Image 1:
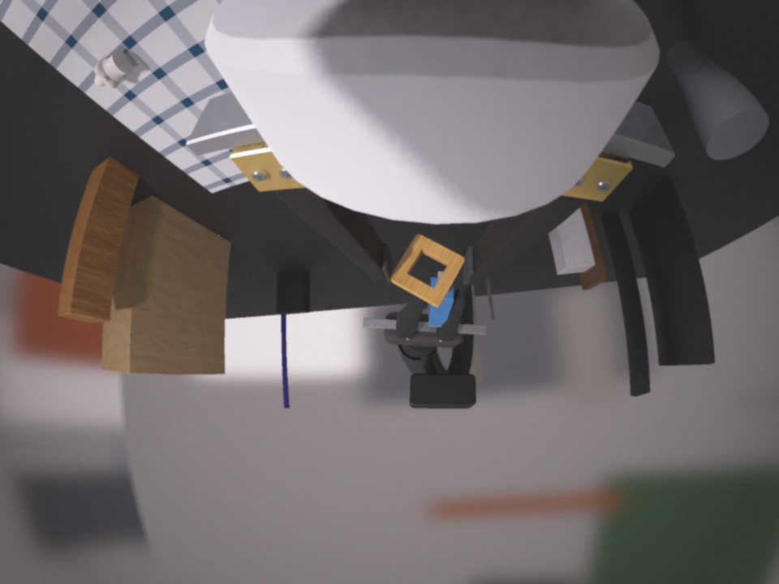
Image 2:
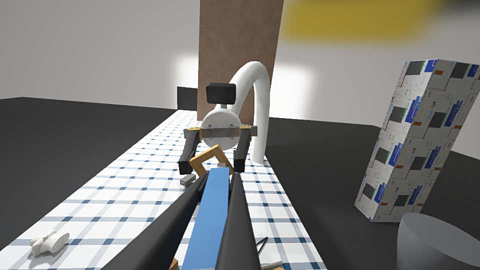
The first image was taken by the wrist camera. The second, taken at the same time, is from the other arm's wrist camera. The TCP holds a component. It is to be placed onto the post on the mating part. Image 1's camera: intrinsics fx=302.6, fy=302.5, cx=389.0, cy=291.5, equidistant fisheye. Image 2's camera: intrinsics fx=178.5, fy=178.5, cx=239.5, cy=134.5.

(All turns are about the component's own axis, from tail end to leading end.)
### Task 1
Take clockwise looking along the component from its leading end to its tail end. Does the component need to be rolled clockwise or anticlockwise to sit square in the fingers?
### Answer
Clockwise
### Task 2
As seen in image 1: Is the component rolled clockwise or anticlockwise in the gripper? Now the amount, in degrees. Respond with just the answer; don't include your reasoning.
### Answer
Clockwise, 28 degrees
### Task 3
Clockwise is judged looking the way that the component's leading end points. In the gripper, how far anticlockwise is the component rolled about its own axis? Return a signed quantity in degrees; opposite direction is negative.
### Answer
-28
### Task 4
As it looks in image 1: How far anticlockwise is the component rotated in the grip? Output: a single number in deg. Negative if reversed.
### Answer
-28
